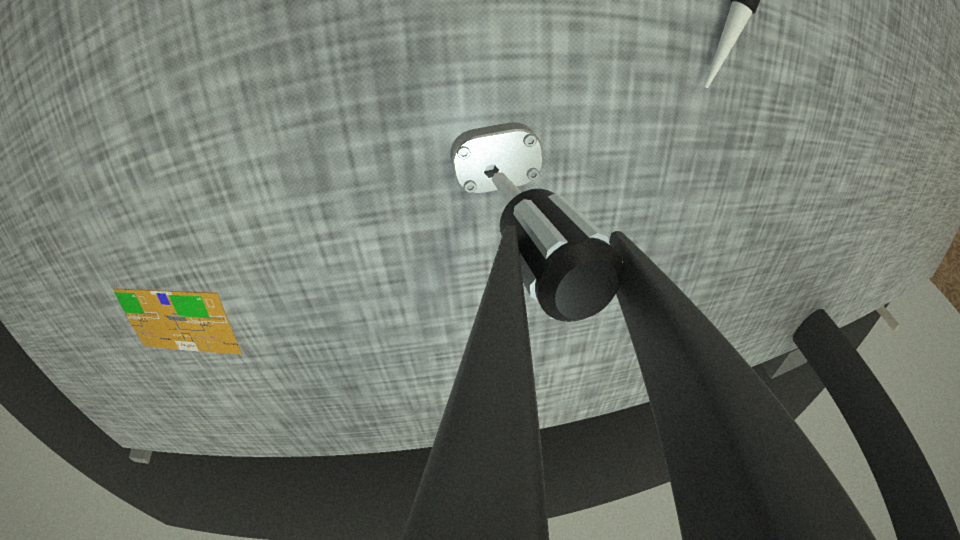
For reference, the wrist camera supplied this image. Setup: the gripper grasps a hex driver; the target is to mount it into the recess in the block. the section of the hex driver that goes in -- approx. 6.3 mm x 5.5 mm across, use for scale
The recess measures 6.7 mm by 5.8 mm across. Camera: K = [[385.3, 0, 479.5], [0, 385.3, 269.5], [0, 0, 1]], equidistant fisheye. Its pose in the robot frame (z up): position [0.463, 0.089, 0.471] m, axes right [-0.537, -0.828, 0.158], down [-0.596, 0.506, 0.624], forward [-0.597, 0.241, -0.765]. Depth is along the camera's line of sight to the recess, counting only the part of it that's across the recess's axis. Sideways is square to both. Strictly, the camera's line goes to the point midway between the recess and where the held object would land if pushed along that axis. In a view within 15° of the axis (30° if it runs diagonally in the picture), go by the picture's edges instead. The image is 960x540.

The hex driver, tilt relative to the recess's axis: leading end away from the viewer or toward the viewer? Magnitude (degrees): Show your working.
If it were straight, the hex driver would be seen about 28° from end-on
It's seen about 22° from end-on
Its back end leans 28 - 22 = 6° toward the viewer, so its leading end points away from the viewer
Answer: Away, 6°
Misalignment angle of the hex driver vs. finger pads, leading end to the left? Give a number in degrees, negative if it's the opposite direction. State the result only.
13
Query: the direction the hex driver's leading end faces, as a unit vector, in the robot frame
[-0.10, 0.11, -0.99]
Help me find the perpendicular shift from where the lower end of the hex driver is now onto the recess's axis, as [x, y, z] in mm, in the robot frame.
[0.6, 1.3, 0.0]
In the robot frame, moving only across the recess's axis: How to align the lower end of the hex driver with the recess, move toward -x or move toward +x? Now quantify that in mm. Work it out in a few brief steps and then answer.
Move to the right ≈ -1.4 mm, along [-0.17, -0.99, 0.00]
Move away from the viewer ≈ -0.4 mm, along [-0.99, 0.17, 0.00]
x: -1.4 × -0.17 + -0.4 × -0.99 = 0.6 mm
Answer: +x, 0.6 mm
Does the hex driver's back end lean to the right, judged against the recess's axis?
Yes
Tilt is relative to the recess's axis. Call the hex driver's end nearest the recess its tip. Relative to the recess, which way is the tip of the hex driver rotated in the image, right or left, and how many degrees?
Left, 5 degrees
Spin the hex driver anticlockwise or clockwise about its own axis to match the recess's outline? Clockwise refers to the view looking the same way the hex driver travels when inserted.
Anticlockwise
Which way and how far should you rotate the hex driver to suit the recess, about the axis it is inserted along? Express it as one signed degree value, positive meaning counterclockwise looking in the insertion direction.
+9°
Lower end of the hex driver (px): x=498, y=178
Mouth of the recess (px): x=491, y=171
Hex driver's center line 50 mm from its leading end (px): x=540, y=229
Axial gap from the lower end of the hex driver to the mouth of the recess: 8.1 mm
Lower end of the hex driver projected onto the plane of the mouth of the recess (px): x=494, y=170
